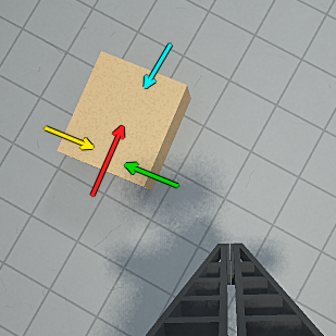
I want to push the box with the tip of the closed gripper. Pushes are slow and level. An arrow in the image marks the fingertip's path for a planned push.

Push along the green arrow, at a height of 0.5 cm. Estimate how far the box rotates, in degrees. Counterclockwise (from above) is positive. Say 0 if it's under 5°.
-25
